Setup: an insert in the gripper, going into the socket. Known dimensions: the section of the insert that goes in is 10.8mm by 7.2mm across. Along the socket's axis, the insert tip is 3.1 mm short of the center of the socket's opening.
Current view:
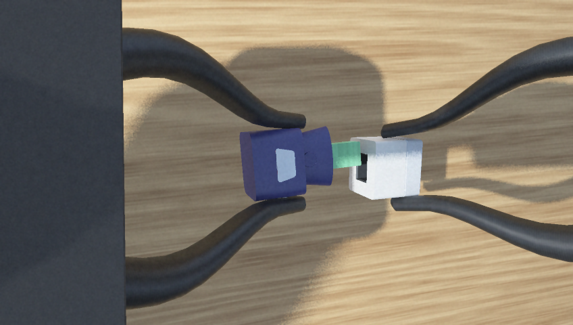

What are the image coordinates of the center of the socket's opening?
(361, 167)
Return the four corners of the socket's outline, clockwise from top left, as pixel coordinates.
(357, 153), (366, 155), (365, 181), (356, 178)
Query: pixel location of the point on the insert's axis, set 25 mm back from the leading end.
(306, 158)
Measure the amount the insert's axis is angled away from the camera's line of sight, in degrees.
62
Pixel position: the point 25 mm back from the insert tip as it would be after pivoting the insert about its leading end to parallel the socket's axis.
(306, 155)
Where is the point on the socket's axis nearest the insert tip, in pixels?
(355, 167)
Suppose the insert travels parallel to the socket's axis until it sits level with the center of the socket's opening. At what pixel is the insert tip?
(362, 152)
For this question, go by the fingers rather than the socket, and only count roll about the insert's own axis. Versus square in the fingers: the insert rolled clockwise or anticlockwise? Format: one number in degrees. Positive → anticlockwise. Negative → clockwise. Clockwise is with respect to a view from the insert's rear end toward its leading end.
-3
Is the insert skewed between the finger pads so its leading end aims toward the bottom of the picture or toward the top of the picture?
Up
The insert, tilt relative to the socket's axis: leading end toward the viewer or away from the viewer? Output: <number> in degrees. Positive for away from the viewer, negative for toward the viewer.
-2
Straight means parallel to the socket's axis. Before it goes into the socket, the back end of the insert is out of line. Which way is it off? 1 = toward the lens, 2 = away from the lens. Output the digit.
2
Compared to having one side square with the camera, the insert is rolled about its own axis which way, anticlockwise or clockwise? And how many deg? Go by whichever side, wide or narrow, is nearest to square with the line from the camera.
7 degrees clockwise
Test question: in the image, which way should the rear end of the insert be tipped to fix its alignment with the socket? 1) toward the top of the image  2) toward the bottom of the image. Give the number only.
1
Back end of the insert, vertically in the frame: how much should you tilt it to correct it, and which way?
3°, up
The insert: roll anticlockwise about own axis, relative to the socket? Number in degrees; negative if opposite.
4
